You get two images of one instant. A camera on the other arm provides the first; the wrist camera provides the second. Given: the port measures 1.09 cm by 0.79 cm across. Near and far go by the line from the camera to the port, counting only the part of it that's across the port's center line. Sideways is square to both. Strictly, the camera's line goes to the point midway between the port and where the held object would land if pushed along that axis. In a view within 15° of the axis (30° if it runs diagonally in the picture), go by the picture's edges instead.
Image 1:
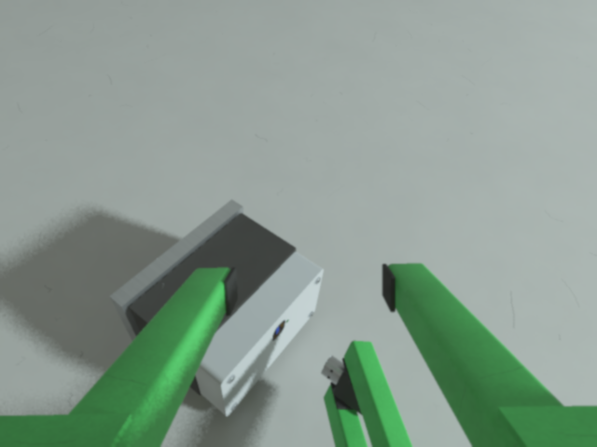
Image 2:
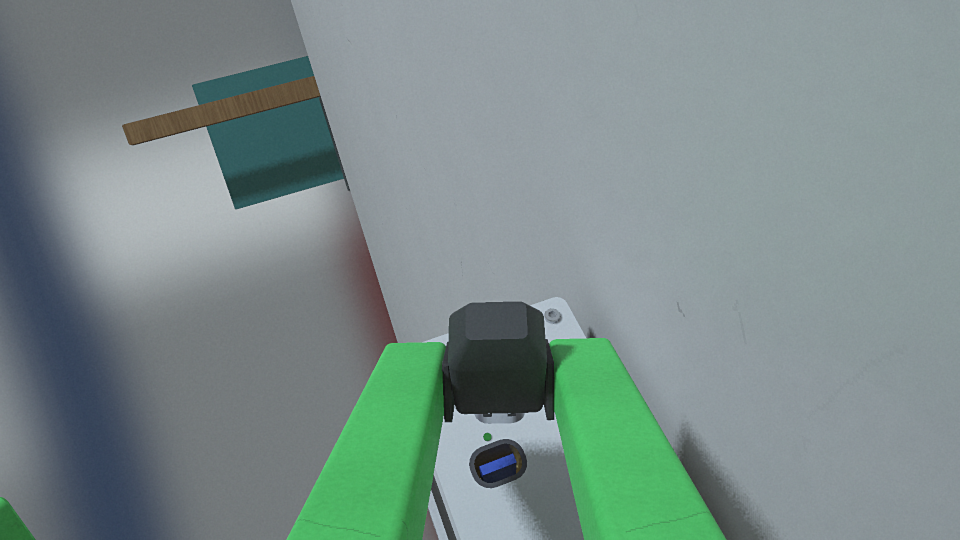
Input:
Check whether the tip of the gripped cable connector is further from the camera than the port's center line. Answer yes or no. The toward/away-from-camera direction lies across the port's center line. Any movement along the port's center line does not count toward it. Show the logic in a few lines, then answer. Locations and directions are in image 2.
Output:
Image 2: tip at (499, 406), port at (498, 463)
Image 1: tip at (326, 364), port at (278, 330)
Let g be the gap along the axis, d the offset away from image 2's camera, and s the offset to the right in image 2
s ≈ 0.3 mm
In image 2 it looks 10.9 mm out along the axis: 0.35 g + 0.94 d = 10.9
In image 1 it looks 27.6 mm out along the axis: 0.97 g + 0.17 d + 0.18 s = 27.6
Solving: g = 28.2 mm, d = 1.1 mm
Final answer: Yes
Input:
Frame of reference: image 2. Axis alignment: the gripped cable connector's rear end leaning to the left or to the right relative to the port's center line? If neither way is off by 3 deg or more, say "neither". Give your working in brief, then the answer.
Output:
Tip at (499, 406)
30 mm back along its center line: (496, 329)
If it were straight, that would be at (499, 328)
The difference has a component of 3.2 px to the left
At about 6.09 px/mm, that's 3.2 / 6.09 = 0.5 mm
Its rear end leans asin(0.5 / 30) = 1° that way, so its tip points to the right
Final answer: neither
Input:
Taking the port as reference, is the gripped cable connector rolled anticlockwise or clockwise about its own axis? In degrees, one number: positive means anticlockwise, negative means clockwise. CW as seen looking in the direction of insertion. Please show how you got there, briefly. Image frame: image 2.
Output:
Across its tip, its midline runs from (473, 407) to (525, 405)
Matched to the port, that would run from (474, 415) to (523, 397)
So it's rolled about 21° clockwise
Final answer: -21
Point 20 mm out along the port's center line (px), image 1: (311, 354)
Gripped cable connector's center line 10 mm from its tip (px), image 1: (343, 377)
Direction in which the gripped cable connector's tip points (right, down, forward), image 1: [-0.80, -0.48, 0.36]
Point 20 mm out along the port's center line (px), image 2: (498, 428)
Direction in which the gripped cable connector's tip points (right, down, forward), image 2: [0.04, 0.58, 0.81]
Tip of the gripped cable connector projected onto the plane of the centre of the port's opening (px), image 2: (499, 458)
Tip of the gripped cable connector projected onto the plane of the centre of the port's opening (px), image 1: (279, 329)
